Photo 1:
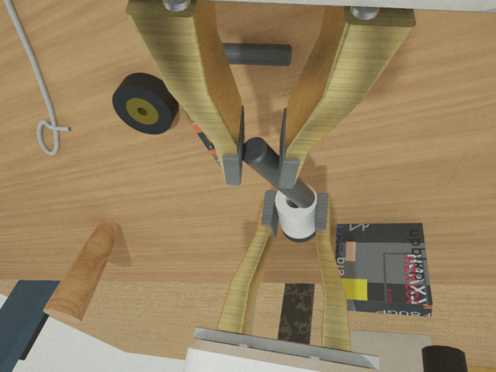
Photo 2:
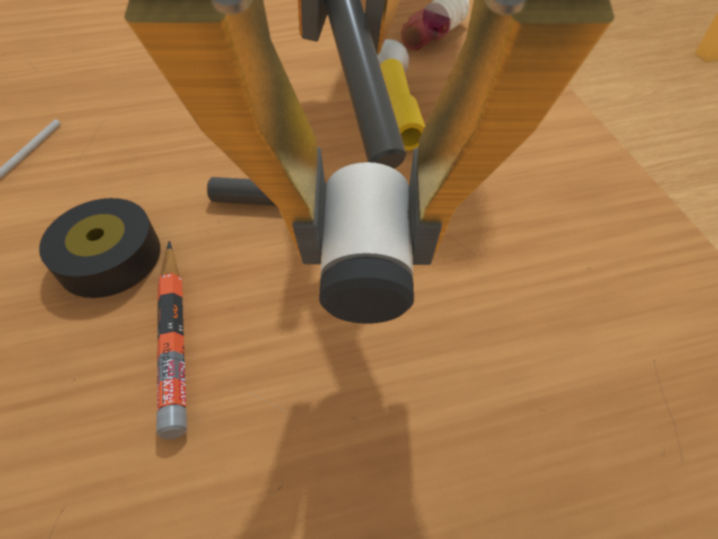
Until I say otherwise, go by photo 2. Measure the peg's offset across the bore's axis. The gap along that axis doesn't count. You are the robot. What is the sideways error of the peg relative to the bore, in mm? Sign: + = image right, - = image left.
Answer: +6.3 mm
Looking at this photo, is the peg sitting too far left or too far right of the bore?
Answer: It's sitting too far right.
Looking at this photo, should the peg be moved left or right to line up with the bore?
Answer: It should be moved left.
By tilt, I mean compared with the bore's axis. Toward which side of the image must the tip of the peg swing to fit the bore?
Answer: Left
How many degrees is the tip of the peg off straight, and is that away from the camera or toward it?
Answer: 14°, away from the camera
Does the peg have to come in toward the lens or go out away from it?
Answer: out
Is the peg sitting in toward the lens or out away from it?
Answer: in
